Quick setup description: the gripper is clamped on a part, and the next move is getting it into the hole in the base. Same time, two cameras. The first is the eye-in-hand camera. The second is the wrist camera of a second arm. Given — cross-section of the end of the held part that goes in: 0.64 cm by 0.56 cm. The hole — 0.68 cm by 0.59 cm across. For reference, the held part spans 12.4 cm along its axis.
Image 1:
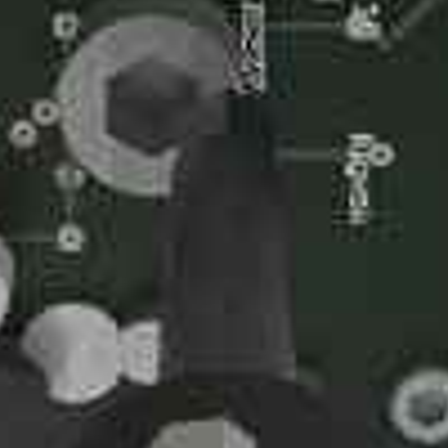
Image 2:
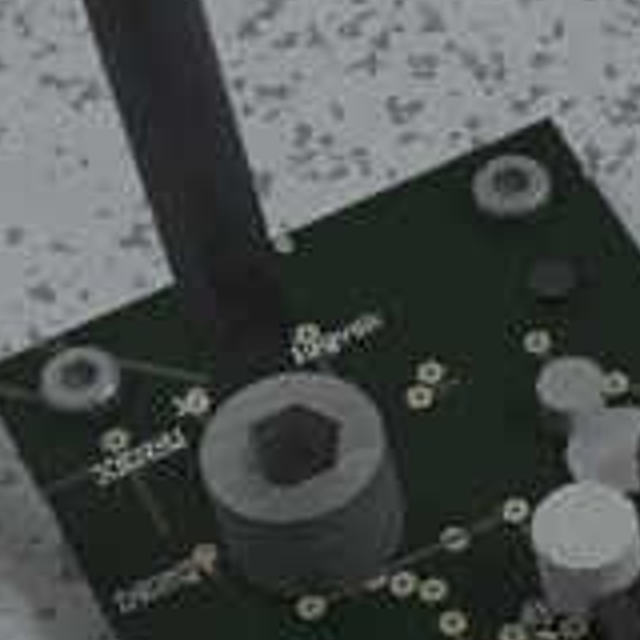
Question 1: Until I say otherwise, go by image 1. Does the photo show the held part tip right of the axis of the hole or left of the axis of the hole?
right

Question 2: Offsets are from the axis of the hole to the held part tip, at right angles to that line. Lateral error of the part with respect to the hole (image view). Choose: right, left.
Right

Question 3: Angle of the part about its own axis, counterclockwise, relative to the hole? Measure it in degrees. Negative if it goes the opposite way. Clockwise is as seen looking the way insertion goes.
0

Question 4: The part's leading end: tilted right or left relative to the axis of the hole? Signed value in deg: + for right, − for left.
0

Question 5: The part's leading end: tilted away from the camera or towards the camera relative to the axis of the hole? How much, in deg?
0°

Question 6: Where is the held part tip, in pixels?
[226, 135]

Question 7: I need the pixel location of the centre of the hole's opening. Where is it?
[152, 106]

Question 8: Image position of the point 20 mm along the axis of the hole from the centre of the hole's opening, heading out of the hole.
[142, 209]

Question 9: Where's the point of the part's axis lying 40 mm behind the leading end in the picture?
[225, 388]

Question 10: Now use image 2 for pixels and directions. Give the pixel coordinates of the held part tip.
[246, 340]

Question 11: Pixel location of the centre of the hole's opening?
[292, 446]

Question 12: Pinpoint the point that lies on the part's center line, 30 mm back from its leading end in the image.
[146, 15]

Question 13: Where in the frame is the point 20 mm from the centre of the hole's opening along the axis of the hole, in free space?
[231, 247]

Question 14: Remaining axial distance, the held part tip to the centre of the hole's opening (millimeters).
5.8 mm

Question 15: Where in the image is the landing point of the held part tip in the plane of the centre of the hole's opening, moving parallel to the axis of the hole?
[263, 395]

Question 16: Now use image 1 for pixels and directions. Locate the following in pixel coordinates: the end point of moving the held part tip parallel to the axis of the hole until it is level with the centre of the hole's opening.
[226, 107]

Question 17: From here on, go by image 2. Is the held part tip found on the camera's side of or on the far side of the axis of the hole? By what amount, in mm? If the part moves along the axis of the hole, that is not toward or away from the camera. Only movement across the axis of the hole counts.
far side, 4.5 mm

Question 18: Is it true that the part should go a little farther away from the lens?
No
